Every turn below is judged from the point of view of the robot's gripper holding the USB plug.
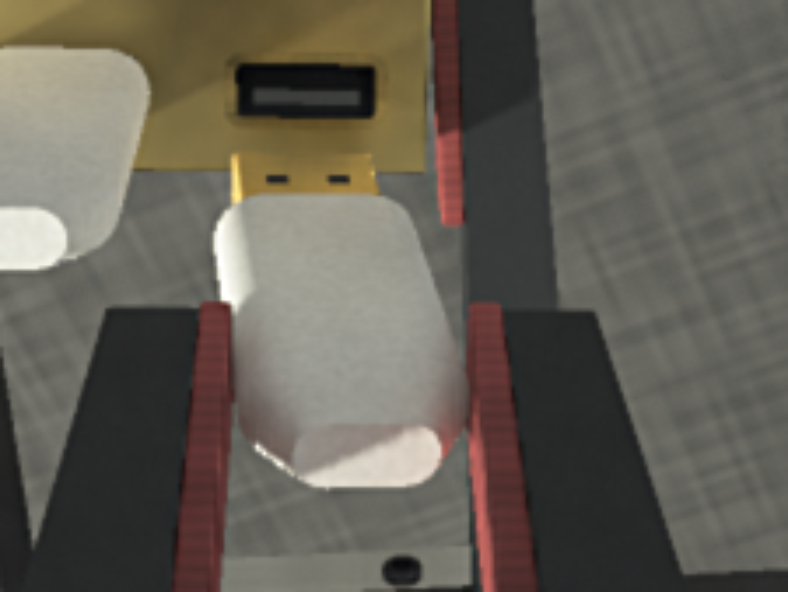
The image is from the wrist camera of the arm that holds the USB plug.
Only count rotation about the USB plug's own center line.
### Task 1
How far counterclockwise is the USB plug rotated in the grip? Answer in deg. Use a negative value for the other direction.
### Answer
-3.0

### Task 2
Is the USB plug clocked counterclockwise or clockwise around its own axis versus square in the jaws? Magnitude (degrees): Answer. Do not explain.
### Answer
Clockwise, 3.0°
